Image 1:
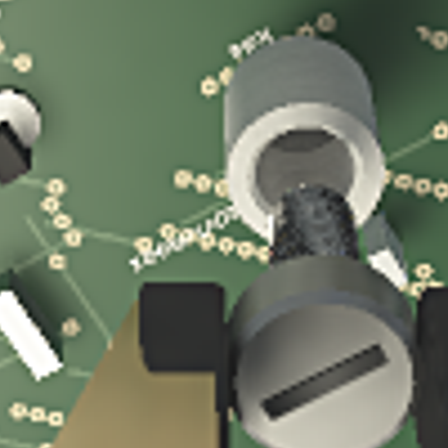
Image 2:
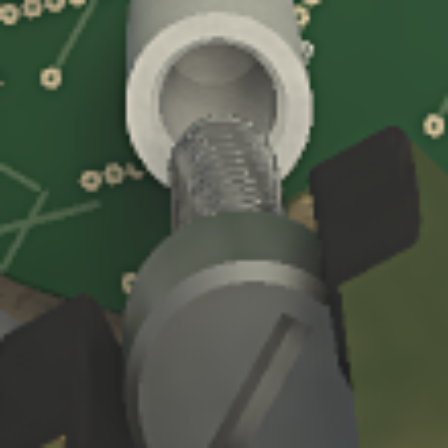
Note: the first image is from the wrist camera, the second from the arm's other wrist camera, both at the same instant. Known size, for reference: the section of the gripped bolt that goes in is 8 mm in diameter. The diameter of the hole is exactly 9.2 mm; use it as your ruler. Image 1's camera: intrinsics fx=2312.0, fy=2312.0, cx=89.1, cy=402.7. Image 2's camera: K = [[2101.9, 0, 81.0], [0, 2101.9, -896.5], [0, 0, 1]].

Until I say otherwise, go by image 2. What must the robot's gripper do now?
It's lined up and straight, so push it straight in.
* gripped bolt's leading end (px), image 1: [311, 224]
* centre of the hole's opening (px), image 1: [305, 176]
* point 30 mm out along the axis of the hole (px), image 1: [323, 333]
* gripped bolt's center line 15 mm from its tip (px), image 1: [317, 300]
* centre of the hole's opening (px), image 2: [218, 107]
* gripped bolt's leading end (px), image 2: [222, 167]
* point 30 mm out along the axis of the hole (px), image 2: [235, 312]
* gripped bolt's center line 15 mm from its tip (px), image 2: [237, 274]
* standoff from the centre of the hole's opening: 10.0 mm
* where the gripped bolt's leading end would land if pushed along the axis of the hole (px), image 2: [217, 107]
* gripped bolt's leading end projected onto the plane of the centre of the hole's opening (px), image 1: [306, 176]
